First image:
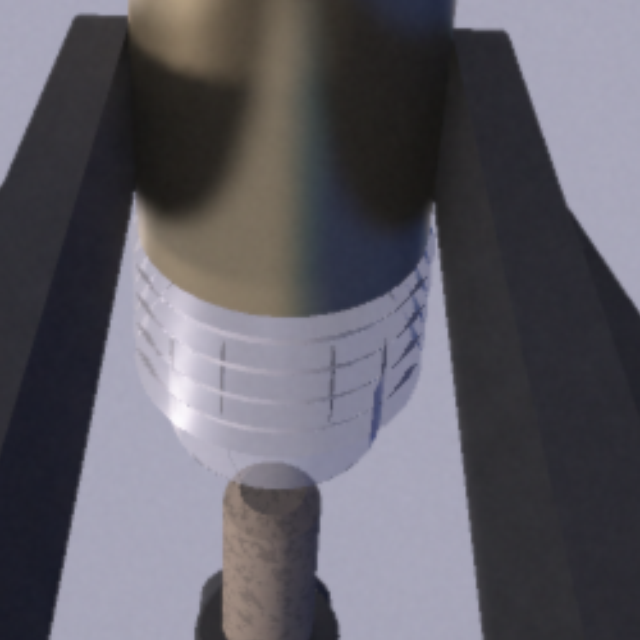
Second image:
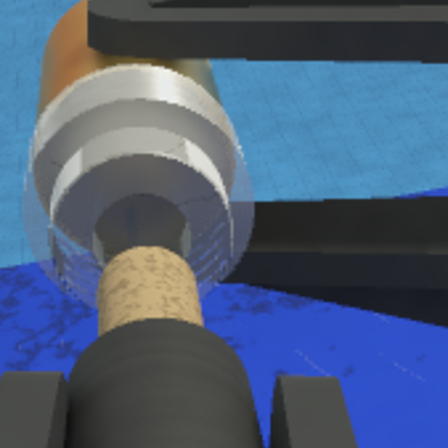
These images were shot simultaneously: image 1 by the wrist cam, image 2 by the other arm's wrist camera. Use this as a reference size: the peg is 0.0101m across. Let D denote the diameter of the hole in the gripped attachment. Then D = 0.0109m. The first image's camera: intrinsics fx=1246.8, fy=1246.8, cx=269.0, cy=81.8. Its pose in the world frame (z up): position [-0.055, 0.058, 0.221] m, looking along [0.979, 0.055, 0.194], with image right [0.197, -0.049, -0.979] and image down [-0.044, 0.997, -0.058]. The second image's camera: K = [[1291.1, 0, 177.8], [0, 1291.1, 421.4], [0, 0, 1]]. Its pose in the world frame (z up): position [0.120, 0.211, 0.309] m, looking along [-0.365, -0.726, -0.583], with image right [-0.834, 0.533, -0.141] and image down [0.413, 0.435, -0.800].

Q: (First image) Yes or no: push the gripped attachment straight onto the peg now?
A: Yes. It's lined up and straight, so push it straight on.
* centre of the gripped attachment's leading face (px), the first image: [275, 407]
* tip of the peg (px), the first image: [272, 488]
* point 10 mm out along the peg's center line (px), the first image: [275, 419]
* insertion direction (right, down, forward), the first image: [-0.02, 0.85, 0.53]
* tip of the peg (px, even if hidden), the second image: [146, 285]
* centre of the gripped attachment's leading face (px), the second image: [141, 240]
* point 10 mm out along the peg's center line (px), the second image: [142, 246]
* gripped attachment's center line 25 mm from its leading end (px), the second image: [134, 162]
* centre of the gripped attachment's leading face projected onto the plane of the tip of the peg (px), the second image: [146, 285]
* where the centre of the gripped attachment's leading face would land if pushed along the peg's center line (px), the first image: [272, 488]
